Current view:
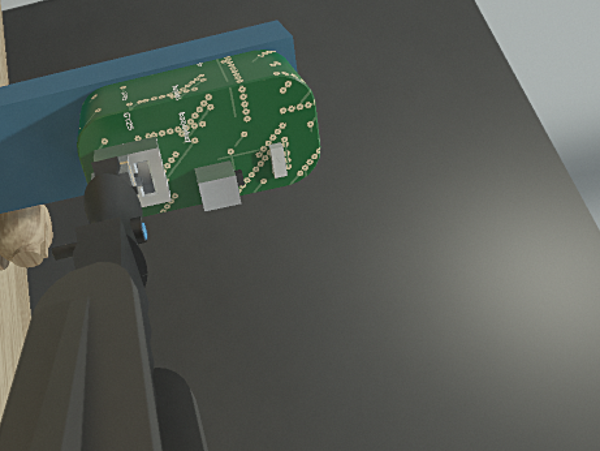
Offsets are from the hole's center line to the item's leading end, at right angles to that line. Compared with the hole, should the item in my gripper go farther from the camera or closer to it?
It should go farther from the camera.
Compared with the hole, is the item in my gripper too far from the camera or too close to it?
It's too close to the camera.
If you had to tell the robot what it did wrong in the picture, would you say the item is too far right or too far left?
I'd say it's too far left.
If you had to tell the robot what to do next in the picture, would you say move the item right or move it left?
I'd say move it right.
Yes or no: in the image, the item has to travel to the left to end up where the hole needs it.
No
